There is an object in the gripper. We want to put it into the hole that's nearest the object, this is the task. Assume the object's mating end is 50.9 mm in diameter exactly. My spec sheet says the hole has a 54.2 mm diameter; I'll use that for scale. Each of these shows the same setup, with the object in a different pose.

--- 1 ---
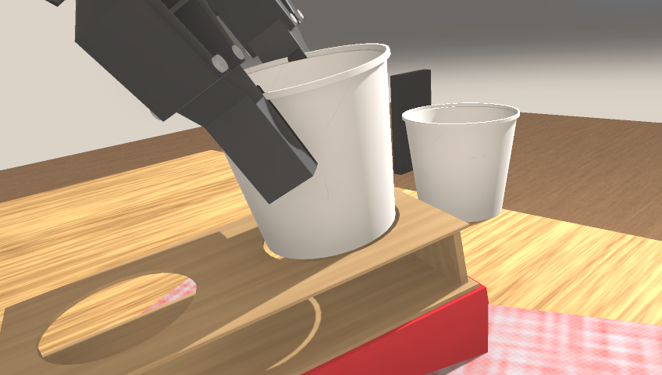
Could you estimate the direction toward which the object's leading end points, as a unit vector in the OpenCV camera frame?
[0.22, 0.91, 0.35]

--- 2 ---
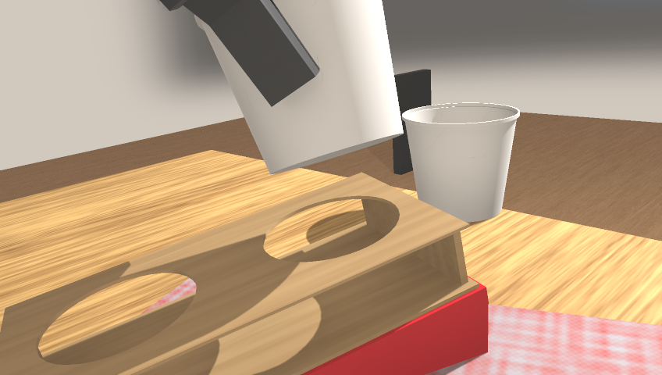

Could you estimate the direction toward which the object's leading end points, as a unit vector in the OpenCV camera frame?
[0.29, 0.96, 0.01]

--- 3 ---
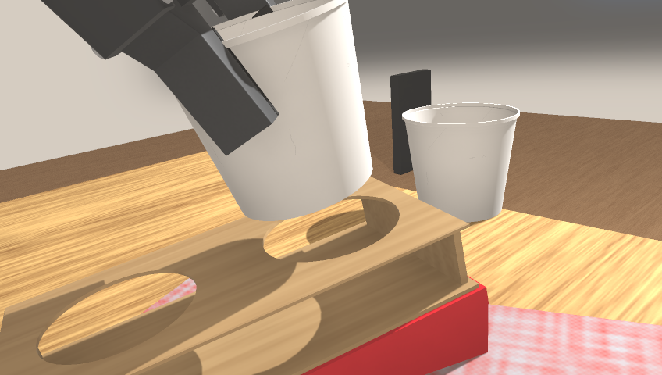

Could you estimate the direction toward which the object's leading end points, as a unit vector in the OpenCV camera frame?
[0.29, 0.88, 0.38]

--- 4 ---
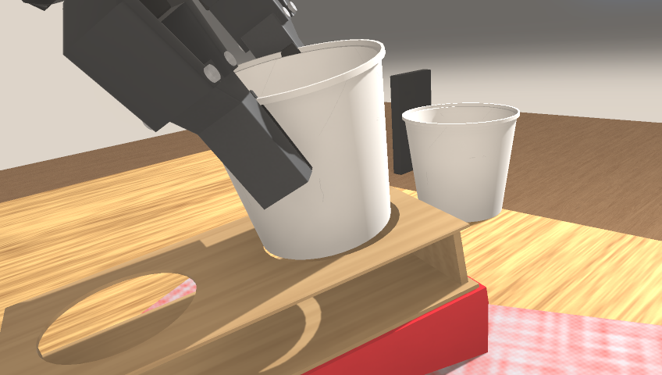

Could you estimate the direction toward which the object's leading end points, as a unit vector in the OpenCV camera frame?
[0.23, 0.89, 0.40]

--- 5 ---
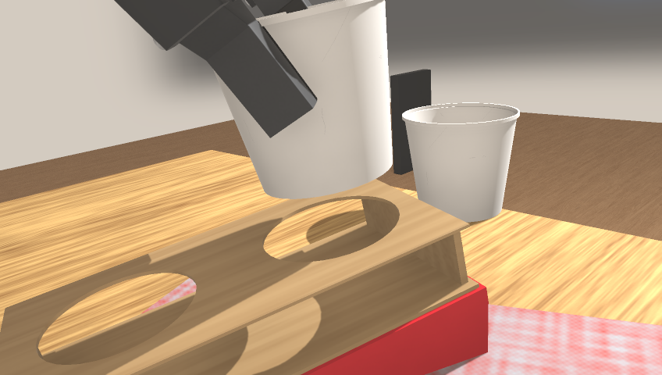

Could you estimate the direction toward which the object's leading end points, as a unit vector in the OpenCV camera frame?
[0.21, 0.93, 0.31]
